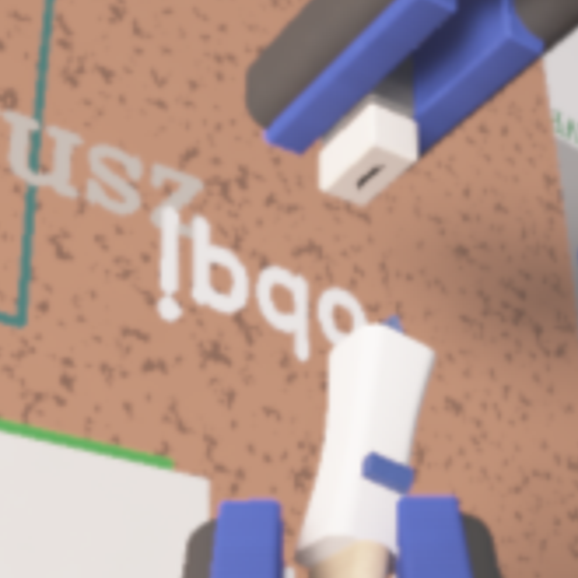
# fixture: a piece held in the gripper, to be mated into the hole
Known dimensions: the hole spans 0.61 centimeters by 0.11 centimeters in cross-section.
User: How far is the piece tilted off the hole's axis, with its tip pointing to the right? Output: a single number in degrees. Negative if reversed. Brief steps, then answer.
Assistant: Tip at (388, 319)
20 mm back along its center line: (361, 488)
If it were straight, that would be at (393, 499)
The difference has a component of 32.0 px to the left
At about 10.45 px/mm, that's 32.0 / 10.45 = 3.1 mm
Its tail end leans asin(3.1 / 20) = 9° that way, so its tip points to the right
Answer: 9
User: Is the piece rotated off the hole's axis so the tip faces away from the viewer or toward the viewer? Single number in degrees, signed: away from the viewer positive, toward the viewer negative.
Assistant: 6
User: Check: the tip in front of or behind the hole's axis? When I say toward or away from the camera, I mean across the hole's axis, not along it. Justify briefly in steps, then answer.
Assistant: Tip at (388, 319), hole at (368, 176)
Gap along the axis ≈ 26.0 mm
Pushed straight in, it lands at (382, 123)
Its miss has a component of 52.2 px toward the viewer
Scale that way ≈ 5.23 px/mm
Offset = 52.2 / 5.23 = 10.0 mm
Answer: in front
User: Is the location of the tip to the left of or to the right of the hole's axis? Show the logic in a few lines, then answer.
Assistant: Tip at (388, 319), hole at (368, 176)
Gap along the axis ≈ 26.0 mm
Pushed straight in, it lands at (382, 123)
Its miss has a component of 15.4 px to the right
Scale that way ≈ 8.6 px/mm
Offset = 15.4 / 8.6 = 1.8 mm
Answer: right
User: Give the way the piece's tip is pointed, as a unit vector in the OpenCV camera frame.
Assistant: [0.15, -0.86, 0.49]
